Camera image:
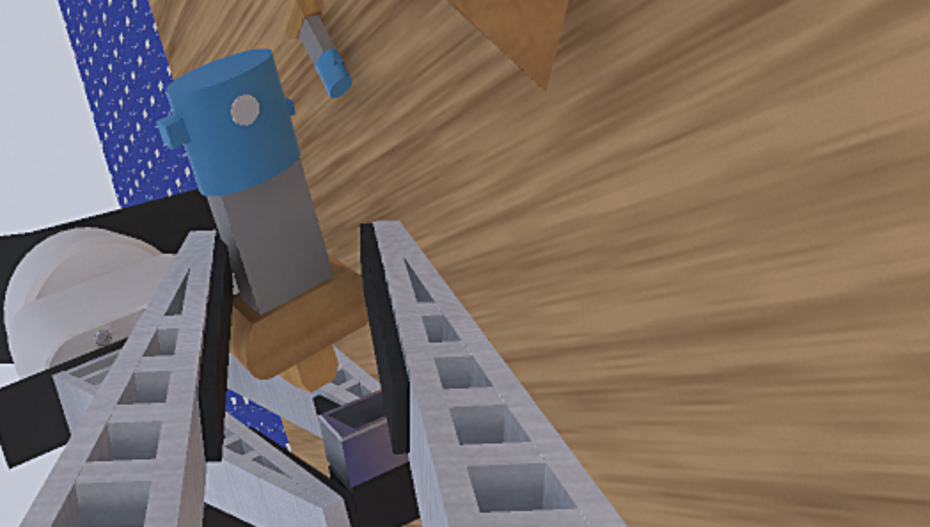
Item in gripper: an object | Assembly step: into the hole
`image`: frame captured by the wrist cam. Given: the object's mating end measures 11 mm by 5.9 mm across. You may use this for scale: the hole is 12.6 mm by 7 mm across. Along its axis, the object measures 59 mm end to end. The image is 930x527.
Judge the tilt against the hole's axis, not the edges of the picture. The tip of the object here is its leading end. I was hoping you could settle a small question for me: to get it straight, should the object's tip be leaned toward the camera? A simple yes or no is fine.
Yes
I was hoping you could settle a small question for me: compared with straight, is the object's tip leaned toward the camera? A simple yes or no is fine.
No
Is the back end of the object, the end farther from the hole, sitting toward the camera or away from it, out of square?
Toward the camera
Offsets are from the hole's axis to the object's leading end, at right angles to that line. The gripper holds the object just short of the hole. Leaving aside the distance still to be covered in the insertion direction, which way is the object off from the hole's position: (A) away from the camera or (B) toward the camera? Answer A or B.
B
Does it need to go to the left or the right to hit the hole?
right
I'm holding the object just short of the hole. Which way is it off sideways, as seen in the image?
Left.
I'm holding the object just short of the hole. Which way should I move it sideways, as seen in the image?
Right.
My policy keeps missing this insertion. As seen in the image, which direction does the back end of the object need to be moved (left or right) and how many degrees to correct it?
Right, 4.6 degrees
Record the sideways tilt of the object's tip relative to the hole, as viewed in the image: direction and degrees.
Right, 4.6°
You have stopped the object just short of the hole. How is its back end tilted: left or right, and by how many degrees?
Left, 4.6°
